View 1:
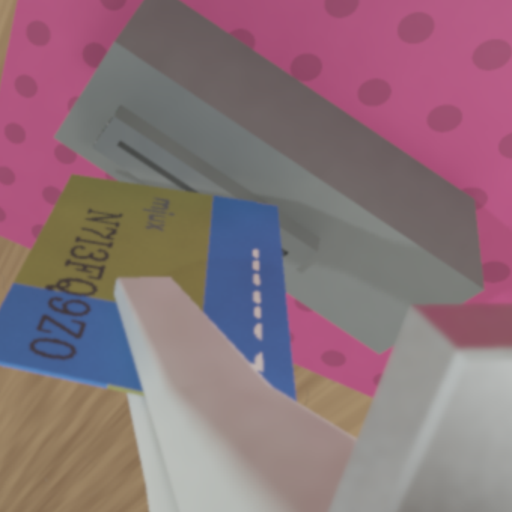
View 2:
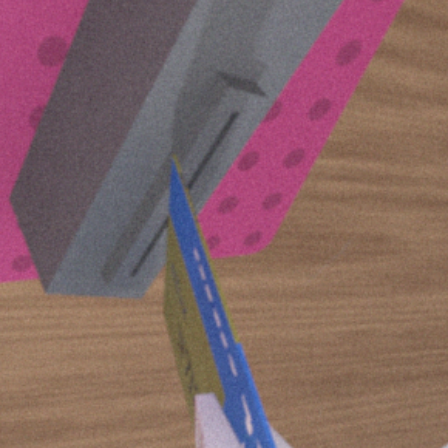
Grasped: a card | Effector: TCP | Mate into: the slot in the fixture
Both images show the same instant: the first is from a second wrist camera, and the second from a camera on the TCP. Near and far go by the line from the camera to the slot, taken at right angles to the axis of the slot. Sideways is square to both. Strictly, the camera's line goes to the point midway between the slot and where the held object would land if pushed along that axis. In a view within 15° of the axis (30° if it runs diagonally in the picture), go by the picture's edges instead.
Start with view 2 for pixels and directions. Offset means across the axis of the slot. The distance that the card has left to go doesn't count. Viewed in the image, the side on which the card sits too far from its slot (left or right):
Left
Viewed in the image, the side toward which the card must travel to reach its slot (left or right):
Right
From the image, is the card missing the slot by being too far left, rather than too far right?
Yes
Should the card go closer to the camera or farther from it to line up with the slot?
Closer
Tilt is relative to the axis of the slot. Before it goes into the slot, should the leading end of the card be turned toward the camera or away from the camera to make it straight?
toward
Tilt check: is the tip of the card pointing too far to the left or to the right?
right
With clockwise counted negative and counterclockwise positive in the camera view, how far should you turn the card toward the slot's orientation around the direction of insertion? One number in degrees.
-27°
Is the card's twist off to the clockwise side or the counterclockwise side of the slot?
counterclockwise
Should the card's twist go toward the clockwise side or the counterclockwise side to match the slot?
clockwise
